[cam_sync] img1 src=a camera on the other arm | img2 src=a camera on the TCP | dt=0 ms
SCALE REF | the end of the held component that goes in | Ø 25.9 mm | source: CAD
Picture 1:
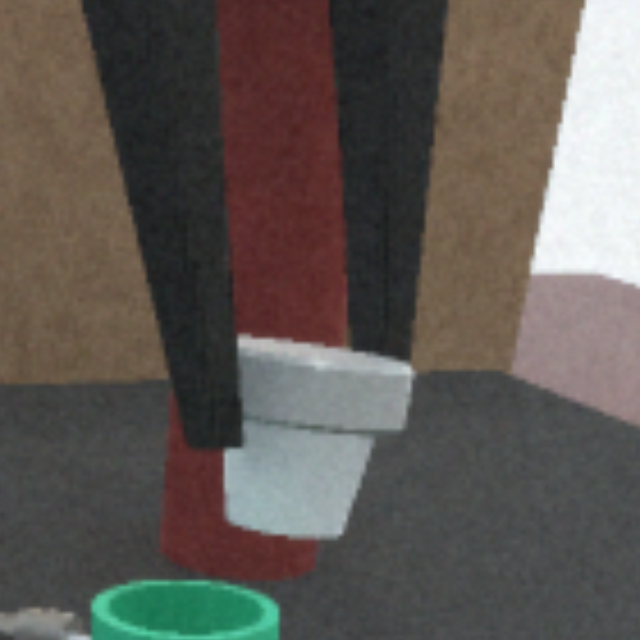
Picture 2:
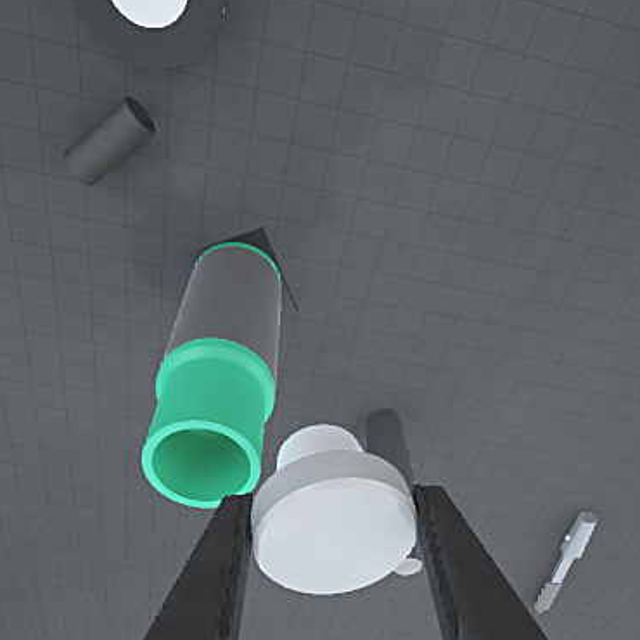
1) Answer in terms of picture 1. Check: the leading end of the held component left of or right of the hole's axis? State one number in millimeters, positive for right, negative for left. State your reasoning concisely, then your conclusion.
Leading end at (284, 525), hole at (185, 608)
Gap along the axis ≈ 6.8 mm
Pushed straight in, it lands at (281, 563)
Its miss has a component of 93.3 px right
Scale that way ≈ 5.78 px/mm
Offset = 93.3 / 5.78 = 16.1 mm
So: 16.1
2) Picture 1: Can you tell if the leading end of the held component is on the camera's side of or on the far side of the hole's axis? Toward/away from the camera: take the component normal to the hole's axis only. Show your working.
Picture 1: leading end at (284, 525), hole at (185, 608)
Picture 2: leading end at (319, 457), hole at (201, 466)
Let g be the gap along the axis, d the offset away from picture 1's camera, and s the offset to the right in picture 1
s ≈ 16.1 mm
In picture 1 it looks 15.0 mm out along the axis: 0.95 g + 0.31 d - 0.01 s = 15.0
In picture 2 it looks -7.4 mm out along the axis: 0.68 g - 0.64 d + 0.36 s = -7.4
Solving: g = 6.9 mm, d = 27.9 mm
So: far side
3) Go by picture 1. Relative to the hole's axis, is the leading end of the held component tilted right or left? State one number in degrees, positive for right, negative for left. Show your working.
Leading end at (284, 525)
20 mm back along its center line: (301, 405)
If it were straight, that would be at (292, 406)
The difference has a component of 9.4 px right
At about 5.82 px/mm, that's 9.4 / 5.82 = 1.6 mm
Its tail end leans asin(1.6 / 20) = 5° that way, so its leading end points left
So: -5
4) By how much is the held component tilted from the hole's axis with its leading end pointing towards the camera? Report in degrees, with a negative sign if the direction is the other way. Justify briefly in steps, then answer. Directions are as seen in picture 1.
If it were straight, the held component would be seen about 75° from end-on
It's seen about 81° from end-on
Its tail end leans 81 - 75 = 6° away from the camera, so its leading end points towards the camera
So: 6
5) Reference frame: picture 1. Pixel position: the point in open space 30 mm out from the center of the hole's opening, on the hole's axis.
(192, 417)
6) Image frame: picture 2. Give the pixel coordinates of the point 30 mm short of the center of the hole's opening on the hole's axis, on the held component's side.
(184, 554)
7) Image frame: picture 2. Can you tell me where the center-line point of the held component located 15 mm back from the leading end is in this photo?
(328, 499)
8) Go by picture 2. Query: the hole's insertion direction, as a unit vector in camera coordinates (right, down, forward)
[-0.03, -0.64, 0.77]
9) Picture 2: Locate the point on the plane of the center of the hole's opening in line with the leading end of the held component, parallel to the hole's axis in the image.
(318, 440)
